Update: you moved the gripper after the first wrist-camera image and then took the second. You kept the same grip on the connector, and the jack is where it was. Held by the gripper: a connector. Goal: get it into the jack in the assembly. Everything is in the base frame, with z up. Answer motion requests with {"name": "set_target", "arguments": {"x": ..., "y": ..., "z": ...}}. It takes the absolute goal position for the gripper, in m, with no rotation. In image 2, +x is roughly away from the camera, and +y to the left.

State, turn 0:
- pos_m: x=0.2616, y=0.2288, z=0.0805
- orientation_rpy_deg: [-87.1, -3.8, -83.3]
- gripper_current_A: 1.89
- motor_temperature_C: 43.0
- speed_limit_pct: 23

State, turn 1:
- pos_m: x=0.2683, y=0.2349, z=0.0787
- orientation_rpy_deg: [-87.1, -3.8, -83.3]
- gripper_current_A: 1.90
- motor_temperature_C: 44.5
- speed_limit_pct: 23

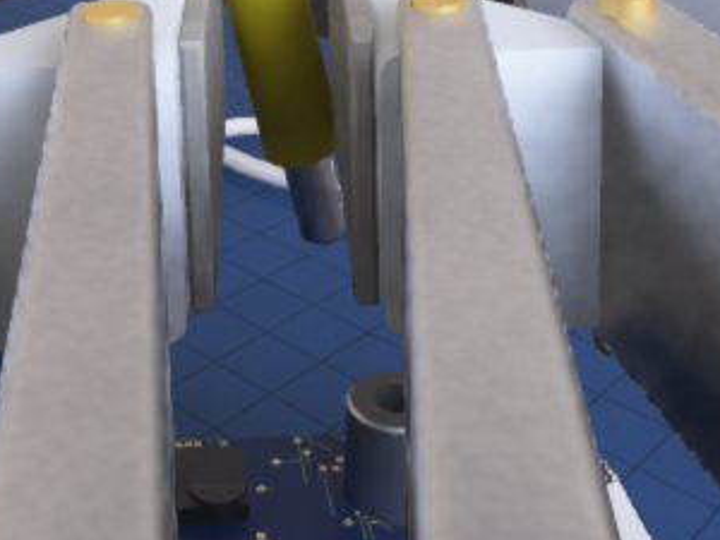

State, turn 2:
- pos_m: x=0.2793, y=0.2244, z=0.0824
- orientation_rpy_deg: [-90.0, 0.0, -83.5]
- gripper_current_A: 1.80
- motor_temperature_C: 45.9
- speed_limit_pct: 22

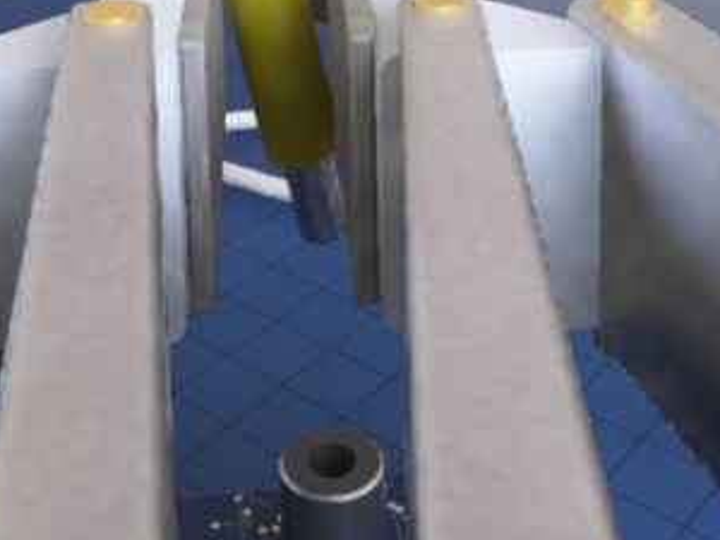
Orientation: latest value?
[-90.0, 0.0, -83.5]
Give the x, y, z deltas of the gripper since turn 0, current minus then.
x=0.0177, y=-0.0044, z=0.0019
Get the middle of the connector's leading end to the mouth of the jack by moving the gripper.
{"name": "set_target", "arguments": {"x": 0.2793, "y": 0.2245, "z": 0.0541}}
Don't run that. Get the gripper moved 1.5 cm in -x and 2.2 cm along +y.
{"name": "set_target", "arguments": {"x": 0.2643, "y": 0.2464, "z": 0.0824}}
